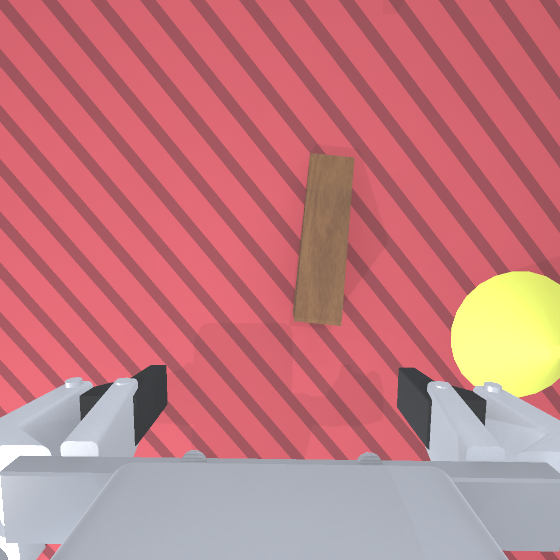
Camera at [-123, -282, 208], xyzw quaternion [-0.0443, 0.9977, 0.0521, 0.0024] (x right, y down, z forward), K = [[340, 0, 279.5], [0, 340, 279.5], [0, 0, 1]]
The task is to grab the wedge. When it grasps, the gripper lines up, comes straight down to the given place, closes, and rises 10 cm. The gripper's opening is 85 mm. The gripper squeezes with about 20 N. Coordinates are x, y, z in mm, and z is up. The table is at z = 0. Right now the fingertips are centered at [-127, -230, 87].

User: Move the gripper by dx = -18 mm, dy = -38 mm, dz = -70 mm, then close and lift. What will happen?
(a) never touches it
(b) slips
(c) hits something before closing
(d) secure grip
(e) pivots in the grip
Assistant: d

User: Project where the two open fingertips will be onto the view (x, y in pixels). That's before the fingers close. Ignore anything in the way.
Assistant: [244, 272] and [395, 273]

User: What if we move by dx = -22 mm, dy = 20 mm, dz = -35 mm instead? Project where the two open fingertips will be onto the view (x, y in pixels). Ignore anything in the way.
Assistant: [236, 399] and [414, 401]

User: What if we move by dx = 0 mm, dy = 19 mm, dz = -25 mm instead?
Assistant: [183, 402] and [373, 404]
